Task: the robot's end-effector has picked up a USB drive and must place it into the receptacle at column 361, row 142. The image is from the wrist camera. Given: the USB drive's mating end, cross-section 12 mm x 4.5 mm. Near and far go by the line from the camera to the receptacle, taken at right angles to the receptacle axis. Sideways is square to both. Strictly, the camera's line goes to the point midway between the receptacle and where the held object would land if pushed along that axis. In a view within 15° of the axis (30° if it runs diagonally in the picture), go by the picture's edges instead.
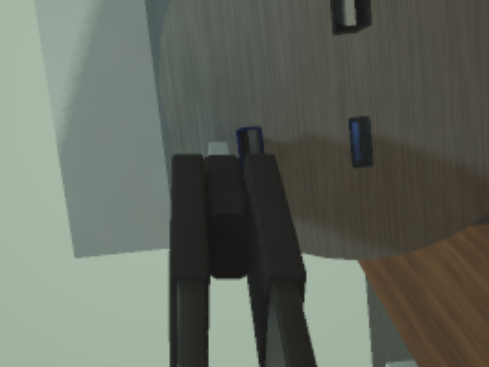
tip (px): (217, 166)
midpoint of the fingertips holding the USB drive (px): (222, 196)
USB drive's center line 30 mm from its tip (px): (225, 224)
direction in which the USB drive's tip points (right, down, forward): [0.00, -0.27, 0.96]
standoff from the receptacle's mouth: 8.1 mm
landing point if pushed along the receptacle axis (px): (216, 157)
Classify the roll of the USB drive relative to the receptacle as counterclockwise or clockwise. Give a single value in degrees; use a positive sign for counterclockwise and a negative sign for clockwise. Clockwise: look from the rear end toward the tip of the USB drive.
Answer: -7
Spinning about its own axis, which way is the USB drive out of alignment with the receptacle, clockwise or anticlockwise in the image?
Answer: It's out clockwise.
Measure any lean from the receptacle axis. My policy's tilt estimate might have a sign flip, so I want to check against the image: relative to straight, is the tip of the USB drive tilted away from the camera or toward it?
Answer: The tip is tilted toward the camera.
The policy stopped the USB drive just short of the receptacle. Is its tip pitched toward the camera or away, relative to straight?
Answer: Its tip is pitched toward the camera.
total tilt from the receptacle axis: 6°
